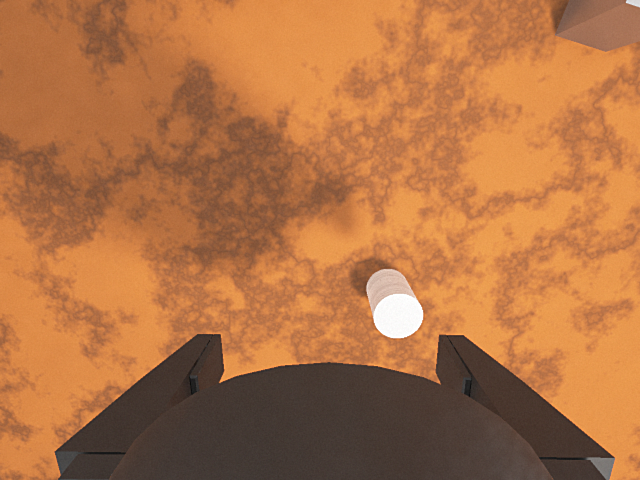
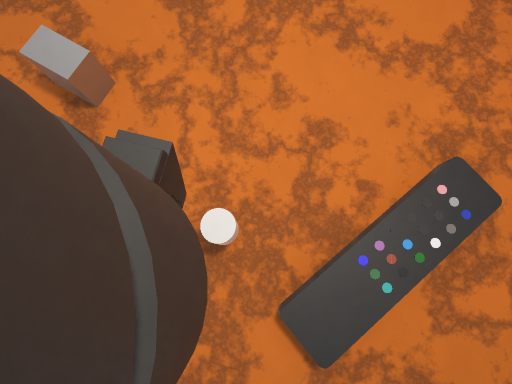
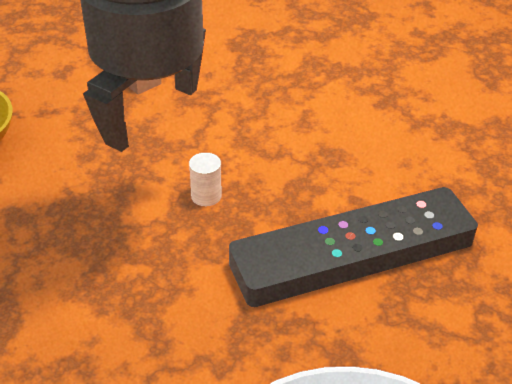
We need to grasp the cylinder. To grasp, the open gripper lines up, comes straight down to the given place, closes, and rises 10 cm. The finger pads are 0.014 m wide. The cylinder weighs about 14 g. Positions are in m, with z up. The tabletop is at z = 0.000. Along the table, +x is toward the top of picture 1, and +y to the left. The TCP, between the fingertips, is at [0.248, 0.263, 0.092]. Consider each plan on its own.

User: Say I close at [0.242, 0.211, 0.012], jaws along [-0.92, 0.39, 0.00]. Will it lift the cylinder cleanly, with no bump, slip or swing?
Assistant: No

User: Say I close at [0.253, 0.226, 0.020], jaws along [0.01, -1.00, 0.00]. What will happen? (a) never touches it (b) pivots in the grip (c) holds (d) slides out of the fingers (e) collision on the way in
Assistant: a

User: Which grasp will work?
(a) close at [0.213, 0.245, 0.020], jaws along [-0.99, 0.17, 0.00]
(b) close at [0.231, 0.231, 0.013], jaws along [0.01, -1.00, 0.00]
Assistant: (b)

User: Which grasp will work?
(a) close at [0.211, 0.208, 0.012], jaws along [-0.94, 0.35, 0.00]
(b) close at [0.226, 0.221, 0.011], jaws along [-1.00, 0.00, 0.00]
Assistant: (b)

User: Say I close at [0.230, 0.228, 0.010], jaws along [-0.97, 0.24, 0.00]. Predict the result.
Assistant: It's held firmly, and lifts cleanly.

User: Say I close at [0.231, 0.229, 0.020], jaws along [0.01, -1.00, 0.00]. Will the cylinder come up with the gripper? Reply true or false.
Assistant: true

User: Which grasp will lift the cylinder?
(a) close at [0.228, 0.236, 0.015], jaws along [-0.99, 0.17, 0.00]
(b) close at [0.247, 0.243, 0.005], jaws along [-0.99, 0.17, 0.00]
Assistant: (a)

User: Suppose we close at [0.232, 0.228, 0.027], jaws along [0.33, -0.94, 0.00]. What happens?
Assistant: It's held firmly, and lifts cleanly.
